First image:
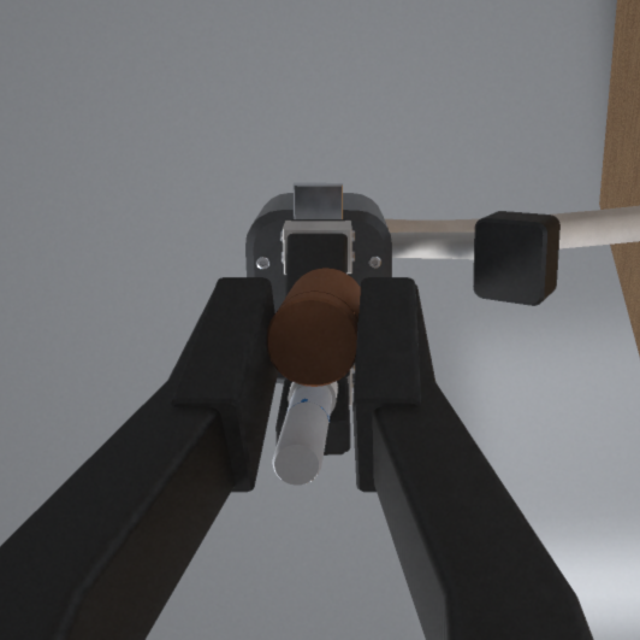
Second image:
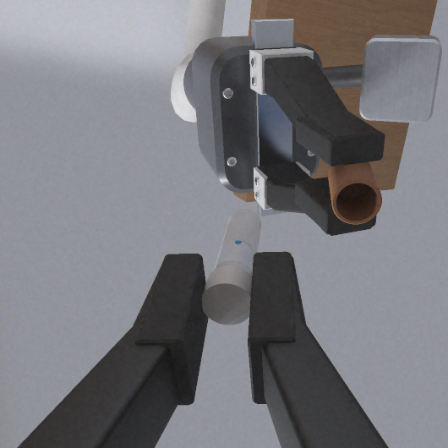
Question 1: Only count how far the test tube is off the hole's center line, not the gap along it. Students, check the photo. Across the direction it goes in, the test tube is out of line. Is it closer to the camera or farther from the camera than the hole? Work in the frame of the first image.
Farther
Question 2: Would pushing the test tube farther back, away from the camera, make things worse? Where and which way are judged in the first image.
Yes
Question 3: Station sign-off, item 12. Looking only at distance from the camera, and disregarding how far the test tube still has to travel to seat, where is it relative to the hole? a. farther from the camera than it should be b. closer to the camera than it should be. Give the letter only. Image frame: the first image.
a
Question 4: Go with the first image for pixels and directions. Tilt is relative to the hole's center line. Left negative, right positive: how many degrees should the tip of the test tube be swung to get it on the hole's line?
-2°
